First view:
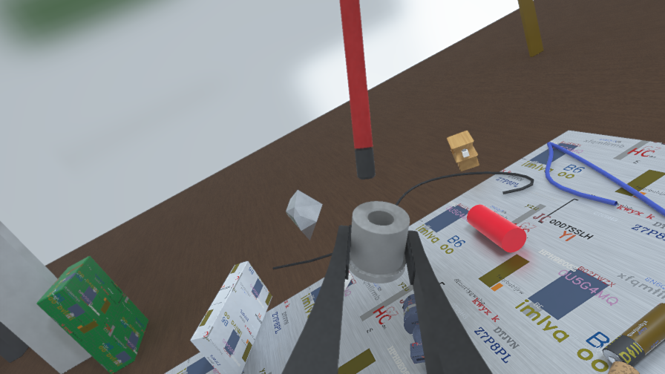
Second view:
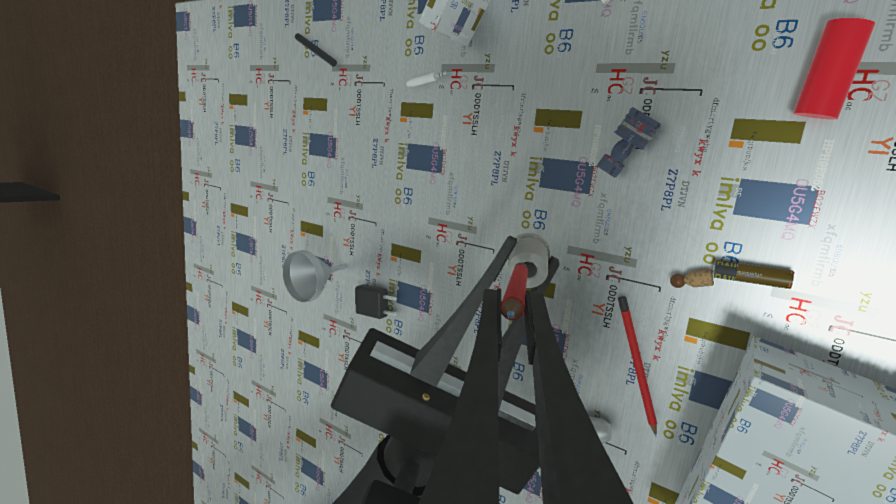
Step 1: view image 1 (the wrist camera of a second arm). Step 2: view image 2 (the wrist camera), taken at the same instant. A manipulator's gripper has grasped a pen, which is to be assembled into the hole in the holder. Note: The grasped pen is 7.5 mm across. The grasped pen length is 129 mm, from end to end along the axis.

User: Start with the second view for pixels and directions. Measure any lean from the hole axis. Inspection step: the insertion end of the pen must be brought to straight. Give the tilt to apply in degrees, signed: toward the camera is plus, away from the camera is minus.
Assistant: 22°
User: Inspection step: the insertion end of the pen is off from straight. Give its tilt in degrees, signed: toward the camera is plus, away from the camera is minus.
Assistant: -22°
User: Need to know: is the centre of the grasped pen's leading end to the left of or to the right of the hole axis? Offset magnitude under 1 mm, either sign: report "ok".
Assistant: Left
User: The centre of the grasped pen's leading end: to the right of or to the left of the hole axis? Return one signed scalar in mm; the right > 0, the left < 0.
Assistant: -3.8
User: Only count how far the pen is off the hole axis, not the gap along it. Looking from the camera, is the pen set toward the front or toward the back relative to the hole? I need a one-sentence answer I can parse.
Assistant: It is set toward the front.
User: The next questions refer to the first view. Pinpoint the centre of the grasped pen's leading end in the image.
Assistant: [366, 178]
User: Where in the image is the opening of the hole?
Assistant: [380, 216]
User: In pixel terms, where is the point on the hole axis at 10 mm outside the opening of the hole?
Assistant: [383, 196]
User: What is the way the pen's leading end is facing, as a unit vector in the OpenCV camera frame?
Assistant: [0.11, 0.98, 0.17]
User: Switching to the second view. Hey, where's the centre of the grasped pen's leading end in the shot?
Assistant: [521, 268]
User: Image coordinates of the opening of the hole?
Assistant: [527, 270]
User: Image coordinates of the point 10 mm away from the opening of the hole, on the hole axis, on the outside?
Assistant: [527, 278]
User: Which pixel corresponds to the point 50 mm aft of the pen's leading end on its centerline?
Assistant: [518, 280]
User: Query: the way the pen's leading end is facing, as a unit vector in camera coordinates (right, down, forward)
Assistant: [0.18, -0.07, 0.98]
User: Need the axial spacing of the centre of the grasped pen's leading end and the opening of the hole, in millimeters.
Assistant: 14.5 mm
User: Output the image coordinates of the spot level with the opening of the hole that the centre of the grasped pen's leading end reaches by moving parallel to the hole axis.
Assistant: [521, 257]
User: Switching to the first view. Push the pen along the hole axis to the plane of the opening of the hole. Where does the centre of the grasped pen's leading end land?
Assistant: [364, 207]
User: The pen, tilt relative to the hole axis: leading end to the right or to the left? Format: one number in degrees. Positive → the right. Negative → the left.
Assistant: 11
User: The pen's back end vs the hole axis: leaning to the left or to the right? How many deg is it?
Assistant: Left, 11 deg
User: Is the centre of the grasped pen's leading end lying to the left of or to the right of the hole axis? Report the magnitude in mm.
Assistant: Left, 7.5 mm
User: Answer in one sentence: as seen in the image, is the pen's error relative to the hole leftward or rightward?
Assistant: Its error is leftward.
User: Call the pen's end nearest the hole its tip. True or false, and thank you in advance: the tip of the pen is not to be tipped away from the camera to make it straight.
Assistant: False
